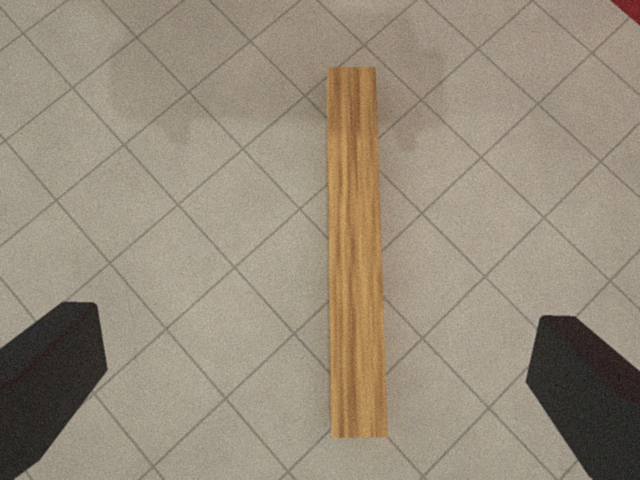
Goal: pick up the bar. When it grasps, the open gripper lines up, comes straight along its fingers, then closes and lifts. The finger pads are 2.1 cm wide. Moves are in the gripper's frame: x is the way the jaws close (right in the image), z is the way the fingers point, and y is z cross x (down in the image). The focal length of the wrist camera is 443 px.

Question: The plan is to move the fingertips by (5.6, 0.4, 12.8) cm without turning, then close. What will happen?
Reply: It's held firmly, and lifts cleanly.

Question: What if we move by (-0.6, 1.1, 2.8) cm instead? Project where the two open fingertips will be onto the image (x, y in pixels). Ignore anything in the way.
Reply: (131, 318) and (470, 328)

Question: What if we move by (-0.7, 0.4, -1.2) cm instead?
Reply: (51, 381) and (523, 395)
